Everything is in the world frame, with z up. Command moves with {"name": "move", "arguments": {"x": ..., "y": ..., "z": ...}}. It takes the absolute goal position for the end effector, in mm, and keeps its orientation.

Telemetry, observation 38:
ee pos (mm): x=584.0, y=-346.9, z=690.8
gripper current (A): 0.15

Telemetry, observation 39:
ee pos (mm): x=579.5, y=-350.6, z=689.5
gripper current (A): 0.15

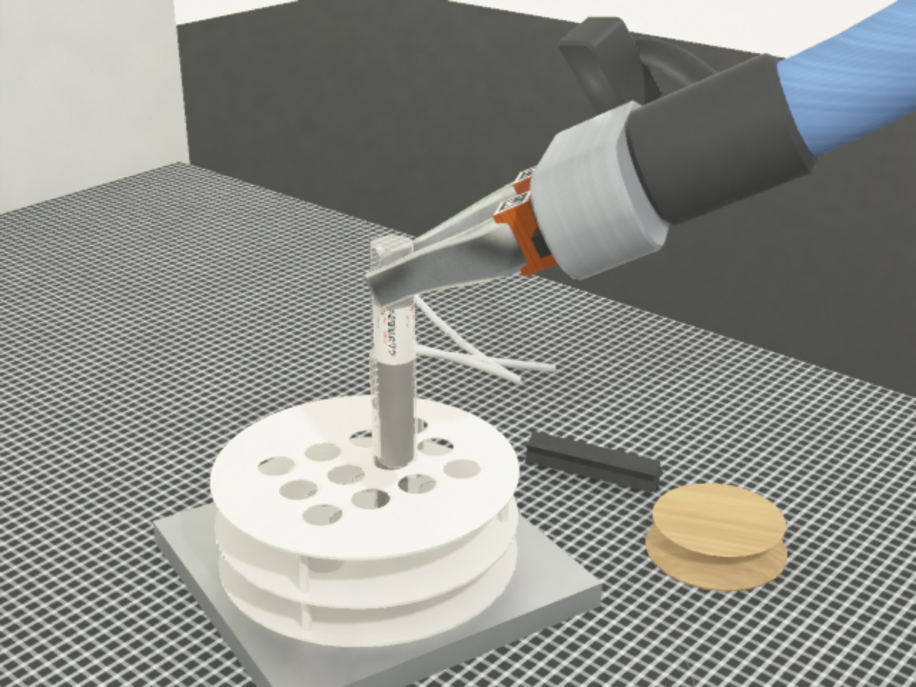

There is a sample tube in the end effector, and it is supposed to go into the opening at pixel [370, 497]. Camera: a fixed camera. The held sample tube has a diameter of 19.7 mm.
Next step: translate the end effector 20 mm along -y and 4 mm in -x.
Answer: {"name": "move", "arguments": {"x": 575.5, "y": -370.6, "z": 689.5}}

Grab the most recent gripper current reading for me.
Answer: 0.15 A

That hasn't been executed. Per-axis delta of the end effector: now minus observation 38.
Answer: x=-4.5, y=-3.7, z=-1.3
